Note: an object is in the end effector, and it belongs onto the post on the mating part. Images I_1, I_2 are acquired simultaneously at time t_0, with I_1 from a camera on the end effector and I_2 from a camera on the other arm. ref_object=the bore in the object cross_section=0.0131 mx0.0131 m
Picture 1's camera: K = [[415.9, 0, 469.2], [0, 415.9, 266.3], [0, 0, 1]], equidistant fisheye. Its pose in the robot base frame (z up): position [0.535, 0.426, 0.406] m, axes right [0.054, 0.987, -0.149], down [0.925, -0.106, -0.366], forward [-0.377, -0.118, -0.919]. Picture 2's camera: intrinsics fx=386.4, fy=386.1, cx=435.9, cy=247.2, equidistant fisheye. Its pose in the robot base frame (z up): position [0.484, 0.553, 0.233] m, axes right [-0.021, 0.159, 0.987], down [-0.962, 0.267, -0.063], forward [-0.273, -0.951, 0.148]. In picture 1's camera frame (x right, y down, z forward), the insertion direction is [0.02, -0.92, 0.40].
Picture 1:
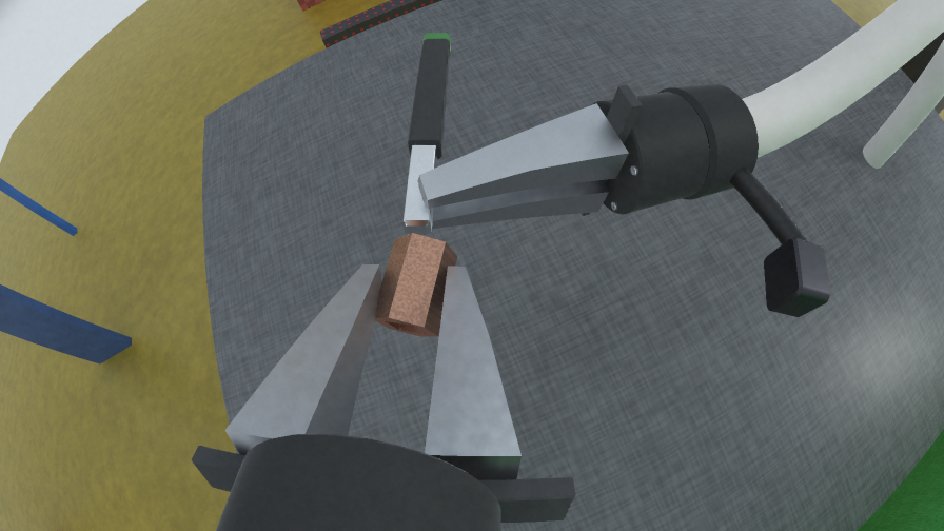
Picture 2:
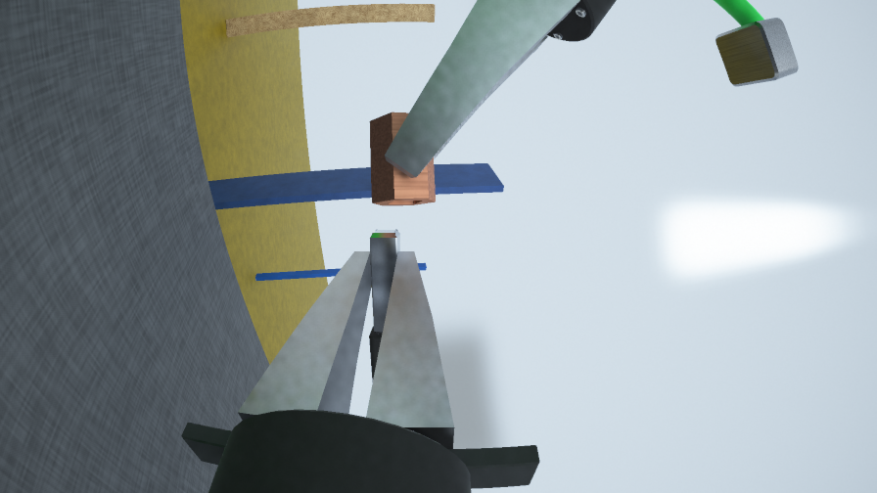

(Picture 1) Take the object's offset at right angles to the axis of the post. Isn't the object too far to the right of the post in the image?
Yes
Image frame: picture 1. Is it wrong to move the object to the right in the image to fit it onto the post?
Yes
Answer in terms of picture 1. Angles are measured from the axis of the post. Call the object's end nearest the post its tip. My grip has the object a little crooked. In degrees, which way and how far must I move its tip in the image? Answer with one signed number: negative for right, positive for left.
11°
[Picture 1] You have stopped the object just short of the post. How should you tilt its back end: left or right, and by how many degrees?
Right, 11°
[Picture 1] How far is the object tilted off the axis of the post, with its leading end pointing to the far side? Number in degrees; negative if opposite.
-4
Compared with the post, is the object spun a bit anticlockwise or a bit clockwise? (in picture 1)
anticlockwise
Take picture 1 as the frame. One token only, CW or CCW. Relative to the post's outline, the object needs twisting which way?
CW
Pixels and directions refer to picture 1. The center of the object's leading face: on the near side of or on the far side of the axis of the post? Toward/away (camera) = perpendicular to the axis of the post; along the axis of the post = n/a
near side
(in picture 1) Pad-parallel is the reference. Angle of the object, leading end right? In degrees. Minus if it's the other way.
11
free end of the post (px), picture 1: (417, 230)
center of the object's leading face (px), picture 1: (426, 247)
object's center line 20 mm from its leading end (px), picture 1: (414, 289)
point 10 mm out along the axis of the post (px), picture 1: (415, 249)
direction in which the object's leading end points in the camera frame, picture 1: [0.21, -0.92, 0.34]
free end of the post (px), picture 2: (385, 231)
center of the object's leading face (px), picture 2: (404, 202)
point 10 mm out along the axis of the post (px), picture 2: (384, 209)
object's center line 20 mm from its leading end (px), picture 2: (402, 158)
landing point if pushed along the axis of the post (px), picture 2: (404, 233)
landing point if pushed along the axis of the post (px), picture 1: (428, 220)
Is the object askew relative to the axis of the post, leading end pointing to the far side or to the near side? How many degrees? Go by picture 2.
11° to the near side
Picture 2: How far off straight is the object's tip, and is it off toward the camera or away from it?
11°, toward the camera
